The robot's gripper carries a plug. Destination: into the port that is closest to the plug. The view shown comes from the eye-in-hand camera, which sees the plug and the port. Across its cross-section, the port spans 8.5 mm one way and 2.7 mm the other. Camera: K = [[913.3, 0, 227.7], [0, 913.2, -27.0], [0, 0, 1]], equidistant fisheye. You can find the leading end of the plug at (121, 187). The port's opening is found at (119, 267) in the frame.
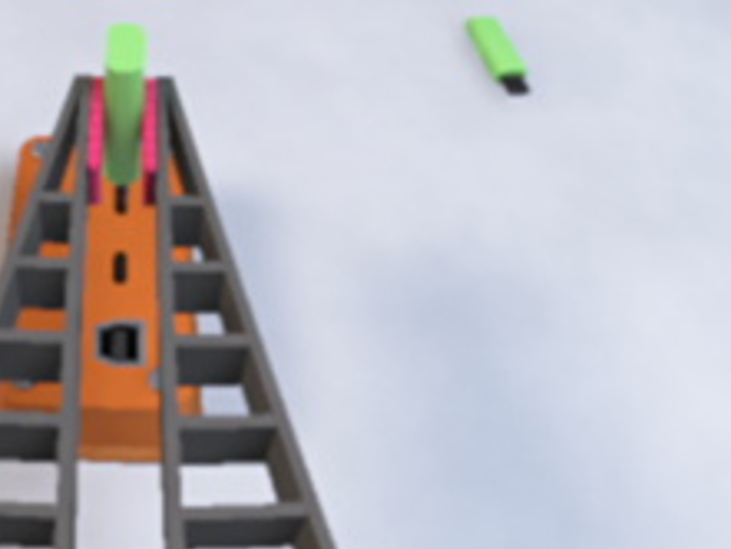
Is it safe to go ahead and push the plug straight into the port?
Yes. It's lined up and straight, so push it straight in.
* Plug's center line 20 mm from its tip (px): (123, 108)
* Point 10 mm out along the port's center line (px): (120, 237)
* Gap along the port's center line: 24.7 mm
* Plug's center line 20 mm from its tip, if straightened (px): (123, 107)
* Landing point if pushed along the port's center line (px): (119, 267)
